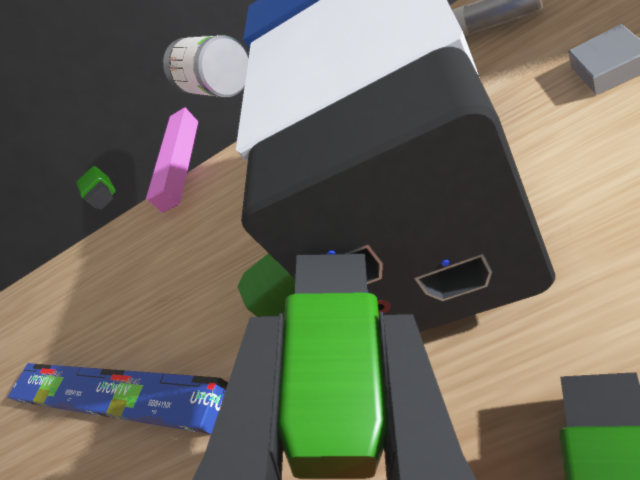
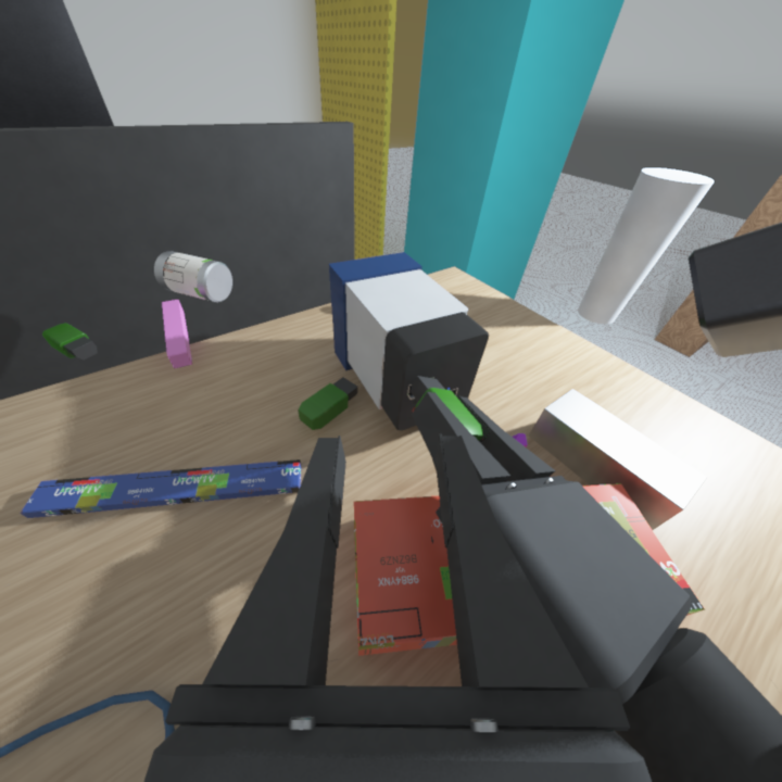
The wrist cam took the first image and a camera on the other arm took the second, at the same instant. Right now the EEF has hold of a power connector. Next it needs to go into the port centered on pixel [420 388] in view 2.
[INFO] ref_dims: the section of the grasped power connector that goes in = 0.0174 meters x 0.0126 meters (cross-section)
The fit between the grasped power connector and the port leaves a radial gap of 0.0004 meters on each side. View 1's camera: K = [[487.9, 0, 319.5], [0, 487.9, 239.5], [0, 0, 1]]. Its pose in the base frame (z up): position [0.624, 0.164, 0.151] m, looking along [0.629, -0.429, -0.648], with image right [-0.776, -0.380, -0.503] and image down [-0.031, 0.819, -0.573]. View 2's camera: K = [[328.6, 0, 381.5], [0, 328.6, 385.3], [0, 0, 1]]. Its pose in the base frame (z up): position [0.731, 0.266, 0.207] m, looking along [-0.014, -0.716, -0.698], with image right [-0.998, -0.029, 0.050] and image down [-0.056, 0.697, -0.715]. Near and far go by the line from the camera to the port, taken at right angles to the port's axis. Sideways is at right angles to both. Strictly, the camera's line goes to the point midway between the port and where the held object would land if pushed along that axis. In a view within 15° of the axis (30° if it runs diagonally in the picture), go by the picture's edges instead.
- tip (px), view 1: [331, 269]
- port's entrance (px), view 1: [347, 272]
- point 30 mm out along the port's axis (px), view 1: [356, 372]
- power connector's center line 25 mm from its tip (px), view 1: [332, 353]
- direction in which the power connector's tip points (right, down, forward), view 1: [0.01, -0.74, 0.68]
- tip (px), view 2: [422, 385]
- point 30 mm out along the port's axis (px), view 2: [445, 420]
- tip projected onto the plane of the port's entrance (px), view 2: [419, 382]
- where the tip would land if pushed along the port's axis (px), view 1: [330, 261]
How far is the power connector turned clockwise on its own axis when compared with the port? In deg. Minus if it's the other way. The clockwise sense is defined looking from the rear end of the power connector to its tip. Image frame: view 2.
28.1
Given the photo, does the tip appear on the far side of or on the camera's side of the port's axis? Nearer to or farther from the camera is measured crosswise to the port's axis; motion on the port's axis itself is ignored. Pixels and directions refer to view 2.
camera's side
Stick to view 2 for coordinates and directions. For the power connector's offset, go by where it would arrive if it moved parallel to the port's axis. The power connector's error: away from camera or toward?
Toward the camera.
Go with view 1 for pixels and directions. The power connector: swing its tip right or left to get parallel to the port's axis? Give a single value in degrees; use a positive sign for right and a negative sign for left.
-2.1
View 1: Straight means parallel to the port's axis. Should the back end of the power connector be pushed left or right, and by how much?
Right, 2.1°
